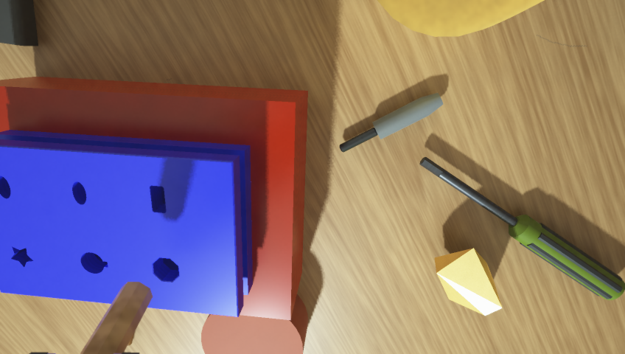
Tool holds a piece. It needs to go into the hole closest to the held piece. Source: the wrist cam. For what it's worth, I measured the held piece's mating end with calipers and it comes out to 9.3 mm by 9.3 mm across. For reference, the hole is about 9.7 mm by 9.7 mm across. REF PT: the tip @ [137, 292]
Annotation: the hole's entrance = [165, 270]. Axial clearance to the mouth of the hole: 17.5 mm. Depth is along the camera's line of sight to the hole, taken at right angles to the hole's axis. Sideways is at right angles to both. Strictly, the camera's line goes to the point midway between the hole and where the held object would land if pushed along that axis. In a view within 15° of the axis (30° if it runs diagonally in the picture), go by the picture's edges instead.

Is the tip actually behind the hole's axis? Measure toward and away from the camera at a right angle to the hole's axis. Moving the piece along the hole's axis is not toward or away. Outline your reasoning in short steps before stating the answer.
Tip at [137, 292], hole at [165, 270]
Gap along the axis ≈ 17.5 mm
Pushed straight in, it lands at [162, 263]
Its miss has a component of 3.5 px toward the viewer
Scale that way ≈ 2.23 px/mm
Offset = 3.5 / 2.23 = 1.6 mm
So: No

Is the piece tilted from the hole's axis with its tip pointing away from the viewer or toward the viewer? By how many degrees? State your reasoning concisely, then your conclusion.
If it were straight, the piece would be seen about 46° from end-on
It's seen about 53° from end-on
Its back end leans 53 - 46 = 7° away from the viewer, so its tip points toward the viewer
So: 7 deg toward

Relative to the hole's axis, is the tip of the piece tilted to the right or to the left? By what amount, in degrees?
10 deg left

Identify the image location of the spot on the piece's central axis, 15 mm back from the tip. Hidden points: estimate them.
[114, 331]

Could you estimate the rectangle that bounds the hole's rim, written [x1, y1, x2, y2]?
[152, 258, 178, 281]

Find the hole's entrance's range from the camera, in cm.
15.4 cm

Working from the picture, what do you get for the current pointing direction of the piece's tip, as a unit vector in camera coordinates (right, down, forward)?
[0.05, -0.53, 0.85]

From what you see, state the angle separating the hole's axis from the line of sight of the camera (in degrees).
41

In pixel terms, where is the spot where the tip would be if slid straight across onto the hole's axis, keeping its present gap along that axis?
[140, 299]

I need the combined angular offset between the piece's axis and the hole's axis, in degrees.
12
